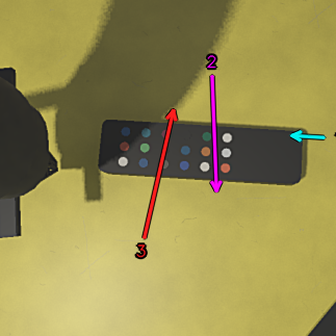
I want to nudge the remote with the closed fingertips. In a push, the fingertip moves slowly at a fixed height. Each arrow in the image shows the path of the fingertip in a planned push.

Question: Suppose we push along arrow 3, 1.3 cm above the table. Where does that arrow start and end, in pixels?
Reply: From (144, 237) to (173, 110)

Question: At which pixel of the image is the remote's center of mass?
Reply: (201, 153)

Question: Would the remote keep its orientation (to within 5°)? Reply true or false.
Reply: false
